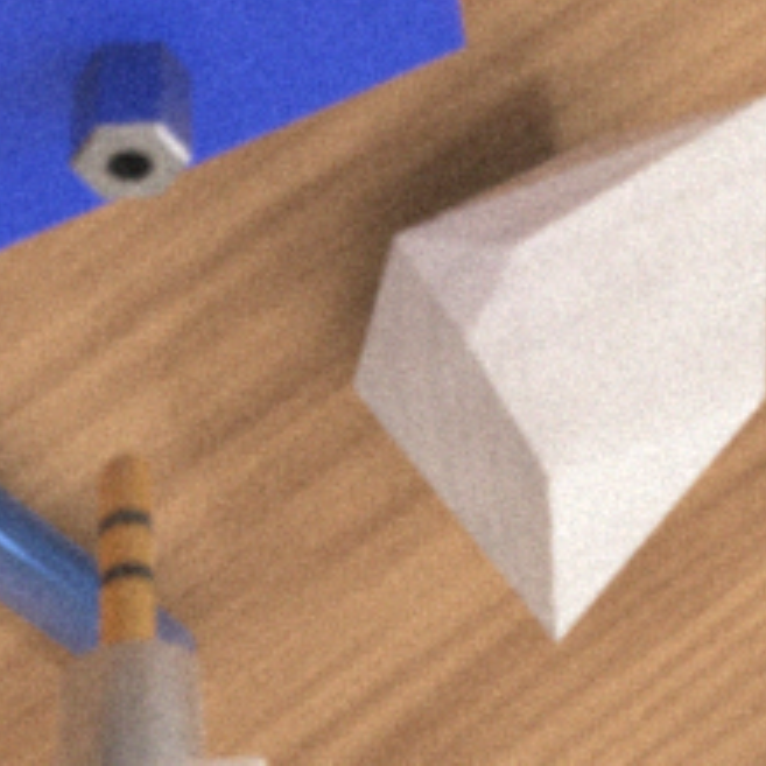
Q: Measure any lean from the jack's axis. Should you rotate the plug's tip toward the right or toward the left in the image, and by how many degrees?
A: Toward the right, 3°
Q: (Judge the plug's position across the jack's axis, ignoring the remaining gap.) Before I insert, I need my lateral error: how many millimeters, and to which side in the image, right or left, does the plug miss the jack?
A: 0.7 mm, right
